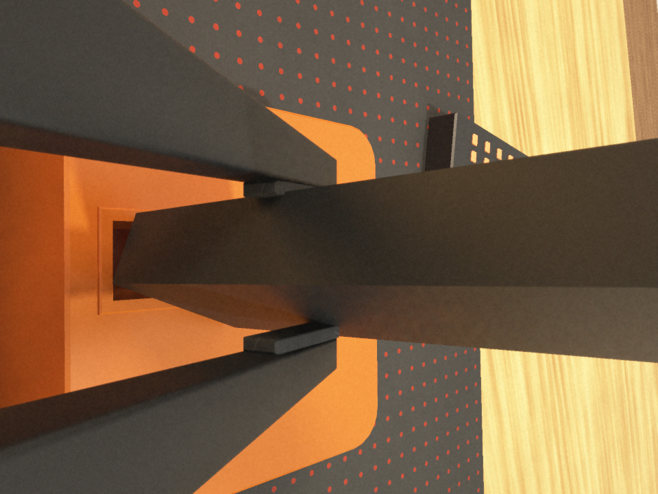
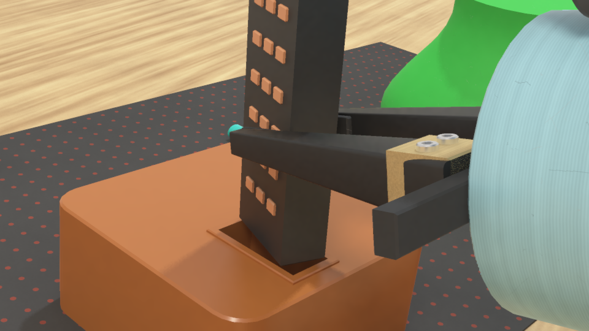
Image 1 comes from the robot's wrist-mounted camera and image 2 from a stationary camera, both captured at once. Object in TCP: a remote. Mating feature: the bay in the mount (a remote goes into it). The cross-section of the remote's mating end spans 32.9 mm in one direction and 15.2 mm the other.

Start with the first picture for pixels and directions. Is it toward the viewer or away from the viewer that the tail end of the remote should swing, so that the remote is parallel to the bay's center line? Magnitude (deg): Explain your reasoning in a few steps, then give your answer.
If it were straight, the remote would be seen about 32° from end-on
It's seen about 35° from end-on
Its tail end leans 35 - 32 = 3° away from the viewer, so its tip points toward the viewer
So: toward, 3°
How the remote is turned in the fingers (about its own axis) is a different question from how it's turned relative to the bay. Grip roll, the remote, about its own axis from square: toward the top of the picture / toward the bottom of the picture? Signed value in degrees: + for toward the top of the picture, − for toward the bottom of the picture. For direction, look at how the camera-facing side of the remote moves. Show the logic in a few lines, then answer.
Across its tip, its midline runs from [177, 303] to [195, 246]
Square in the fingers, that would run from [187, 304] to [185, 244]
So it's rolled about 21° toward the top of the picture
So: +21
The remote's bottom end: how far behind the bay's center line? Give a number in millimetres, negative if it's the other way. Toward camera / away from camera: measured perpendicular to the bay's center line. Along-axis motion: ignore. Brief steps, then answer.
The first picture: tip at [186, 274], bay at [185, 259]
The second picture: tip at [280, 238], bay at [272, 243]
Let g be the gap along the axis, d the offset away from the first picture's camera, and s the offset downward in the first picture
s ≈ 3.3 mm
In the first picture it looks 0.3 mm out along the axis: 0.53 g + 0.85 d - 0.02 s = 0.3
In the second picture it looks 1.9 mm out along the axis: 0.86 g + 0.35 d + 0.37 s = 1.9
Solving: g = 0.8 mm, d = -0.1 mm
So: -0.1
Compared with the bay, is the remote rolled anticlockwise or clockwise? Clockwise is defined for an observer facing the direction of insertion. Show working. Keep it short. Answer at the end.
Across its tip, its midline runs from [177, 303] to [195, 246]
Matched to the bay, that would run from [187, 304] to [186, 244]
So it's rolled about 21° clockwise
So: clockwise
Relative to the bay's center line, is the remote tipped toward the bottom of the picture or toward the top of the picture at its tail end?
up
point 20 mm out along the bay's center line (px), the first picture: [240, 259]
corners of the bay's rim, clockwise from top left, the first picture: [112, 220], [245, 225], [246, 291], [113, 300]
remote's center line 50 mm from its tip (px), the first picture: [363, 272]
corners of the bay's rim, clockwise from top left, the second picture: [218, 229], [253, 215], [328, 258], [293, 275]
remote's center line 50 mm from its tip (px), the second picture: [290, 93]
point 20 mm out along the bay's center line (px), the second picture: [278, 188]
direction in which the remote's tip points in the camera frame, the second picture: [-0.07, 0.91, 0.41]
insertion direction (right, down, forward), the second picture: [-0.11, 0.90, 0.42]
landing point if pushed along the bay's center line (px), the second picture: [280, 241]
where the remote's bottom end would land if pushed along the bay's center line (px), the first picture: [184, 274]
